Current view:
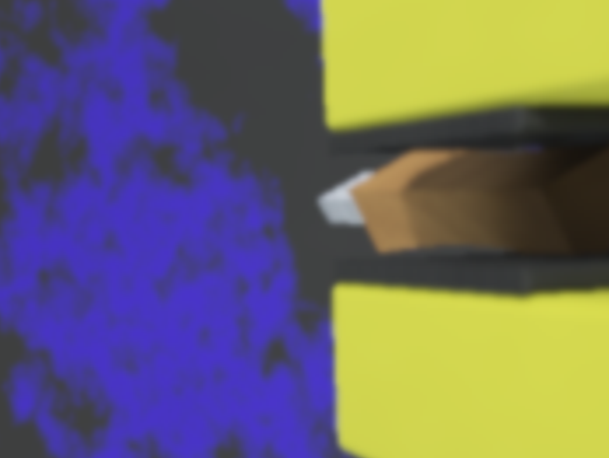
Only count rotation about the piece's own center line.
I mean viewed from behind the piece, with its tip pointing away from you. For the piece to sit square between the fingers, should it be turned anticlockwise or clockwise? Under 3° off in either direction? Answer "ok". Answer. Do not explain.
Clockwise

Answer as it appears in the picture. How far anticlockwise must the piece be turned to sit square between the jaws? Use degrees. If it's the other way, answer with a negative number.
-26.6

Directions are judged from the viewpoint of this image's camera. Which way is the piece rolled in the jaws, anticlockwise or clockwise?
Anticlockwise

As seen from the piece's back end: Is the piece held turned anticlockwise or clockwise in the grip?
Anticlockwise

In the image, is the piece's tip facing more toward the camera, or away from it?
Away
